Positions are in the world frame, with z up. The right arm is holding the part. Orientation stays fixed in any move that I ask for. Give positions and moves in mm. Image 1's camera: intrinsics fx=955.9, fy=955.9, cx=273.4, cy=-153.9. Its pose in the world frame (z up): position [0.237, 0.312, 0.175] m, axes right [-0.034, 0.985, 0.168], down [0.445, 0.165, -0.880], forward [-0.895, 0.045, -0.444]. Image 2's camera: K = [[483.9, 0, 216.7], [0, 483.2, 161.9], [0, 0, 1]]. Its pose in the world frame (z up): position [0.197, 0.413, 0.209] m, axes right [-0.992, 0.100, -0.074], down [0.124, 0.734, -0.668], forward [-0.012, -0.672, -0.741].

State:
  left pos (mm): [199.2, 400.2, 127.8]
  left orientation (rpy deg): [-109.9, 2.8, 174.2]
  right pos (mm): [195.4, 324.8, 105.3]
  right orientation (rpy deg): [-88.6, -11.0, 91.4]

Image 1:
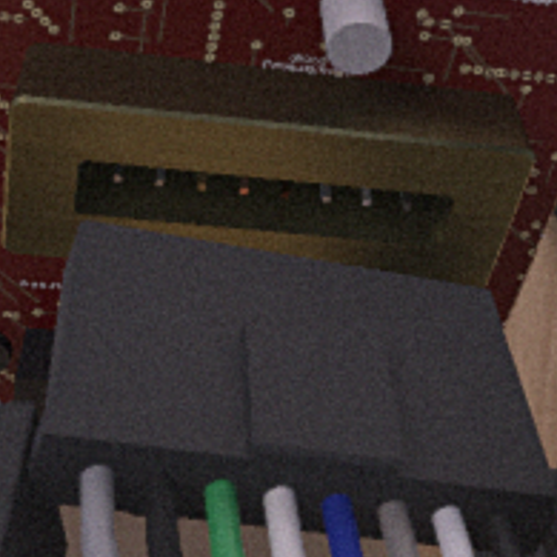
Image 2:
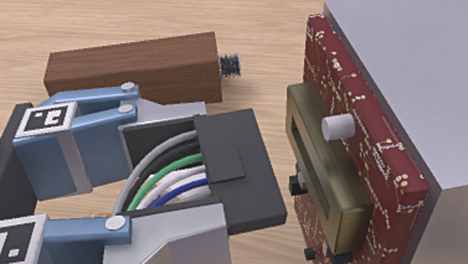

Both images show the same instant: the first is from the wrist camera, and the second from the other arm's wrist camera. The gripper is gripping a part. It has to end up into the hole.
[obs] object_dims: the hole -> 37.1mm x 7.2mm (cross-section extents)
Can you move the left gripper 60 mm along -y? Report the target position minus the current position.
[0.0, -60.0, 0.0]
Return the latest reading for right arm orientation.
[-88.6, -11.0, 91.4]
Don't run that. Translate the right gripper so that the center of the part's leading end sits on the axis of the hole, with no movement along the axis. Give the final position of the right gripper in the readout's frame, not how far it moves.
[195.4, 324.2, 100.8]
